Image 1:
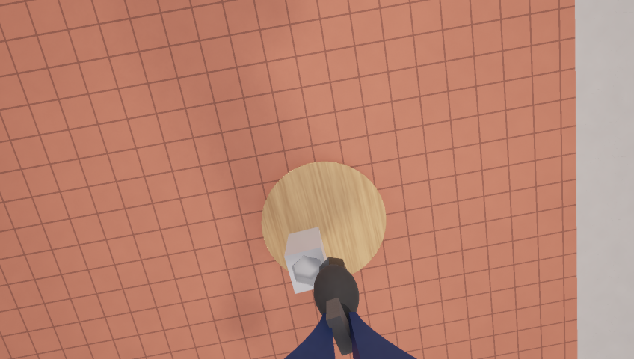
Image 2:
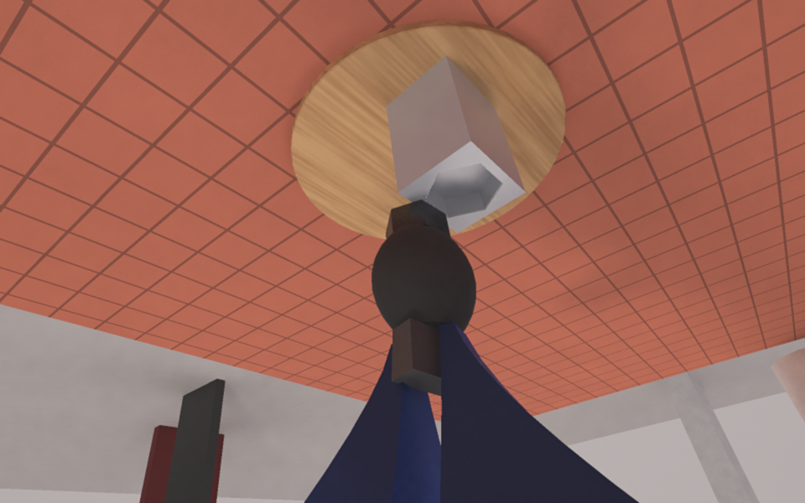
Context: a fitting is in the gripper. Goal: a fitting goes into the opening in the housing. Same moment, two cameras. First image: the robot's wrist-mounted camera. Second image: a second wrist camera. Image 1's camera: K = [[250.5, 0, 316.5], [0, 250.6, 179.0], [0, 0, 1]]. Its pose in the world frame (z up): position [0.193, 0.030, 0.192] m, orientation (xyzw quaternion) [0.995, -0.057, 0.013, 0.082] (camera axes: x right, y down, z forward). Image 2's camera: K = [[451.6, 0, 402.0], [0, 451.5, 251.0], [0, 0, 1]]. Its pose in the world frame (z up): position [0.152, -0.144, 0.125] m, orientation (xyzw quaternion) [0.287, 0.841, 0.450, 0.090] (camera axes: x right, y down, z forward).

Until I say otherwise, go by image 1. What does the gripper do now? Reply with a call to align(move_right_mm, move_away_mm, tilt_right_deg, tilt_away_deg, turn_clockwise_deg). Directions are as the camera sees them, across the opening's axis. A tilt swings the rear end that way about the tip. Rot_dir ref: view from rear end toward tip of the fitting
align(-16.5, 0.7, 2, -6, 7)
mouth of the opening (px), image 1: (307, 270)
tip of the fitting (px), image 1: (333, 268)
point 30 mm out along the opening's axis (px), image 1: (307, 300)
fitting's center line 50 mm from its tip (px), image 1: (341, 334)
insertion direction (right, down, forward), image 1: [-0.04, -0.16, 0.99]
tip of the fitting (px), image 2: (415, 221)
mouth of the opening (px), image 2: (463, 192)
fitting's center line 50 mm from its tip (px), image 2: (438, 383)
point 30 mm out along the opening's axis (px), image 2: (486, 284)
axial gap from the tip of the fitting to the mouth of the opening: 1.2 mm
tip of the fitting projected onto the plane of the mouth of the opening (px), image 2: (414, 218)
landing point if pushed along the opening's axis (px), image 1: (333, 267)
